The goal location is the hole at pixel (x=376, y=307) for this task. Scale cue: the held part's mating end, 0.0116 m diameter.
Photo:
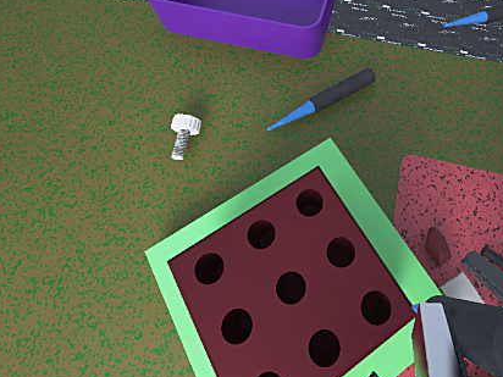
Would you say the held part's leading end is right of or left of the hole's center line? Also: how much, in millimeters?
right, 18.7 mm

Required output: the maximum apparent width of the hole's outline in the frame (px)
35 px

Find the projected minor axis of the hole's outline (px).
30 px

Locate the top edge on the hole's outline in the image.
[375, 290]

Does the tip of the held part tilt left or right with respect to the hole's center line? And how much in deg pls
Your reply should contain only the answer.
right, 1°

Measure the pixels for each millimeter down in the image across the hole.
2.3

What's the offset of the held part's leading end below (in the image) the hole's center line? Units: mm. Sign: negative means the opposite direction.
-0.3

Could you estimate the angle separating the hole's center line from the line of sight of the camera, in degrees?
9°

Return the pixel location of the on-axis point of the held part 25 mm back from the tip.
[427, 312]

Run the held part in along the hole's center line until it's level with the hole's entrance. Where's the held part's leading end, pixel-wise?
[413, 306]

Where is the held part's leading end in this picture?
[414, 307]

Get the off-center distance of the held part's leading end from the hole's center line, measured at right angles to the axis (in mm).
18.7 mm
